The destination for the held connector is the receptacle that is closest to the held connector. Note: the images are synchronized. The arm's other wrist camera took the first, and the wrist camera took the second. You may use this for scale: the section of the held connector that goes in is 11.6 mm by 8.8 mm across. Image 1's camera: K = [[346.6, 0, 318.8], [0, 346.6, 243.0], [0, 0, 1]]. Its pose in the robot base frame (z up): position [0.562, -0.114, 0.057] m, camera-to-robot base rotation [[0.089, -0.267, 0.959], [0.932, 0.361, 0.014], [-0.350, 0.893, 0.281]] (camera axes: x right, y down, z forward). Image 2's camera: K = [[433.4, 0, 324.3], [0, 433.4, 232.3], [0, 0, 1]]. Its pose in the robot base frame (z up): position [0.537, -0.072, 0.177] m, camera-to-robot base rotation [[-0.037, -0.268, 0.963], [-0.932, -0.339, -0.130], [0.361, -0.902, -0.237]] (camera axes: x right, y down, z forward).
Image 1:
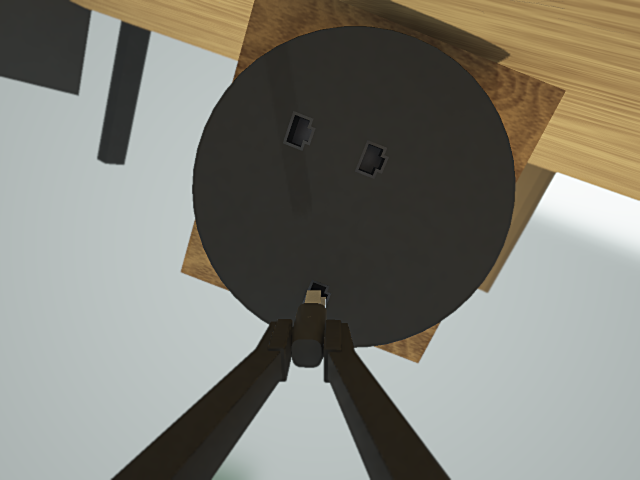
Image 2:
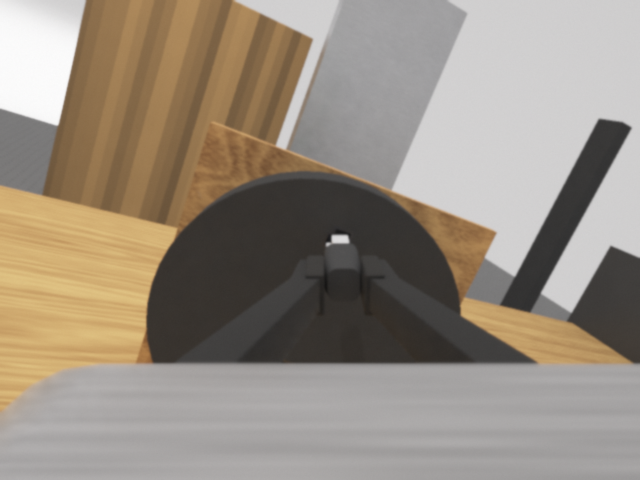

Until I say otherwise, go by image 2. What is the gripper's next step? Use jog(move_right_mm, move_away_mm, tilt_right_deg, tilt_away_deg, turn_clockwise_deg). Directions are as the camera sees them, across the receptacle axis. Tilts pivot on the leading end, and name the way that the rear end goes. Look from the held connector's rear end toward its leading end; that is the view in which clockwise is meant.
jog(0.1, 0.1, 2, 1, 21)
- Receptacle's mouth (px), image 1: x=315, y=295
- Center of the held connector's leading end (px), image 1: x=314, y=301
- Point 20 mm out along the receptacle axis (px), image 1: x=311, y=313
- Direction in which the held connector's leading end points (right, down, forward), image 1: [0.05, -0.28, 0.96]
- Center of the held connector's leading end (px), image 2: x=339, y=248
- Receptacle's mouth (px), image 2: x=338, y=243
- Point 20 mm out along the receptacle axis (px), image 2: x=342, y=258
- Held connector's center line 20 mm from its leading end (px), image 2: x=341, y=263
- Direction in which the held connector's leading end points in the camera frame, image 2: [0.00, -0.25, 0.97]
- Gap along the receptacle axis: 7.4 mm
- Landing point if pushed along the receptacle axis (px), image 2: x=338, y=243
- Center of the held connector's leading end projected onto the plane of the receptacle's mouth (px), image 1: x=315, y=295
